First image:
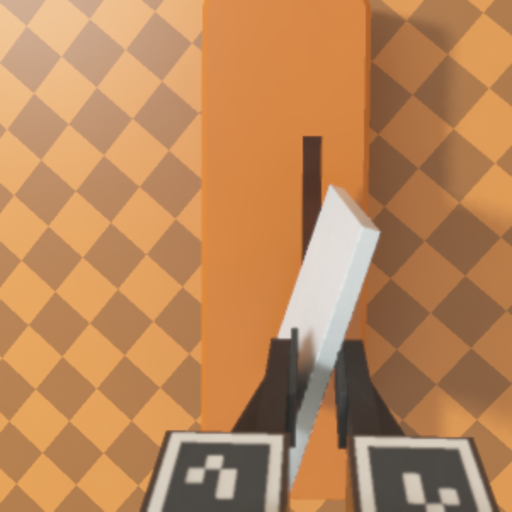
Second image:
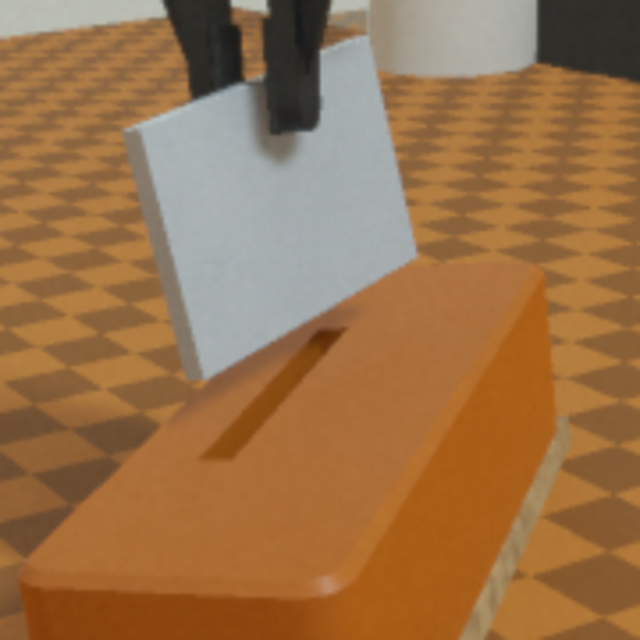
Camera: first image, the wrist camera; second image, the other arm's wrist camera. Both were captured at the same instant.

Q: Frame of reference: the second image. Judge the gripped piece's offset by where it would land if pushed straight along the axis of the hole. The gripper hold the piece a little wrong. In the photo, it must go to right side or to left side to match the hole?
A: Left side

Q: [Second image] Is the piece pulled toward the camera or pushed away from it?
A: pushed

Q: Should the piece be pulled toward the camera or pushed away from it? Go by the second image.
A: pulled

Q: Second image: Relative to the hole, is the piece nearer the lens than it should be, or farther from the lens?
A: Farther

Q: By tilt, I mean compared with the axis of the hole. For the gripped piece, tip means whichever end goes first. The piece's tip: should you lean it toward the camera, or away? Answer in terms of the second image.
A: away

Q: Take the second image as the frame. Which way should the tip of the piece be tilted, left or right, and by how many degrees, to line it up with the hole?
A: Left, 6 degrees
